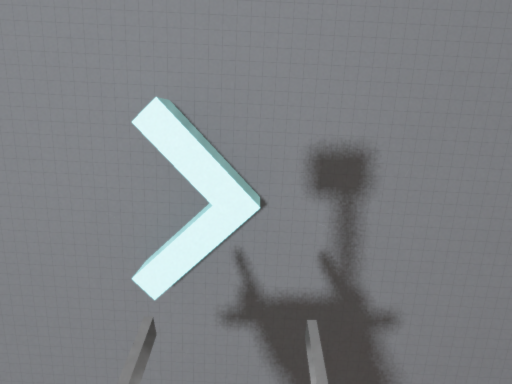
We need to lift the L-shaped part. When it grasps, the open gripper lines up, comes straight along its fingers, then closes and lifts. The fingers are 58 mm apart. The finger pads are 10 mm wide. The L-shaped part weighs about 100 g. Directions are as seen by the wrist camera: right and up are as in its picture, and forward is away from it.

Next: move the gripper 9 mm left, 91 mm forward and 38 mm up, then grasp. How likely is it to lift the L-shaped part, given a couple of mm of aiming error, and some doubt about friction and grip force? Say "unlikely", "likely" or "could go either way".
could go either way

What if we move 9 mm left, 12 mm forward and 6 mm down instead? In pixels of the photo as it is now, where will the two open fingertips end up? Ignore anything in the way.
(144, 325) and (280, 328)

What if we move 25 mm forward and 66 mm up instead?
(172, 159) and (297, 161)

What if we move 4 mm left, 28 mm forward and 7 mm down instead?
(164, 315) and (287, 317)

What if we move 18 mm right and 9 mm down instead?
(202, 347) and (352, 350)
